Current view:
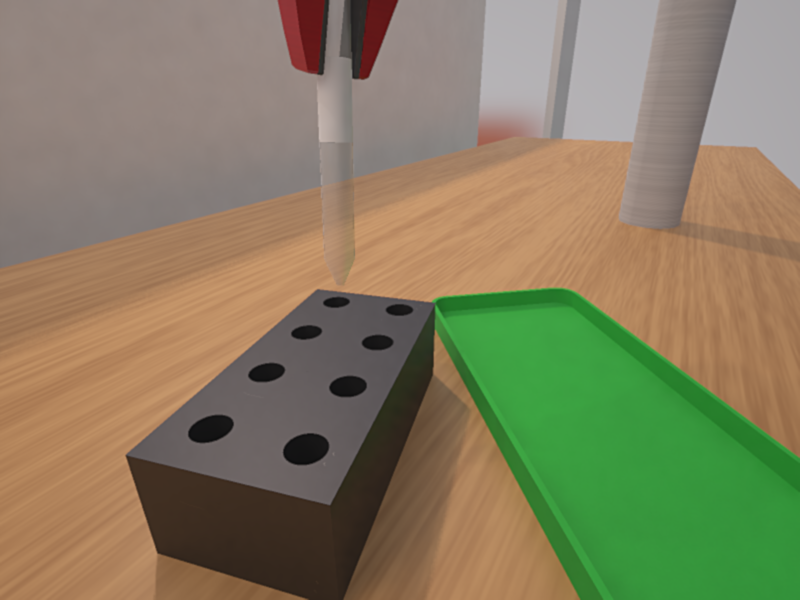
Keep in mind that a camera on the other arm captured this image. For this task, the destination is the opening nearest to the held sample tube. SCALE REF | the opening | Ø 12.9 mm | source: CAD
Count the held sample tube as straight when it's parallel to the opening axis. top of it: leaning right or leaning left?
right

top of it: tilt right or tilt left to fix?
left

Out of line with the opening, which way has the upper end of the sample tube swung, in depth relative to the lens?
Away from the lens

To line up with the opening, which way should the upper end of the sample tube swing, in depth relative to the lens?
Toward the lens

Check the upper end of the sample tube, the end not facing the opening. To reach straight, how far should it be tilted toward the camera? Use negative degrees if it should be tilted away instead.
6°
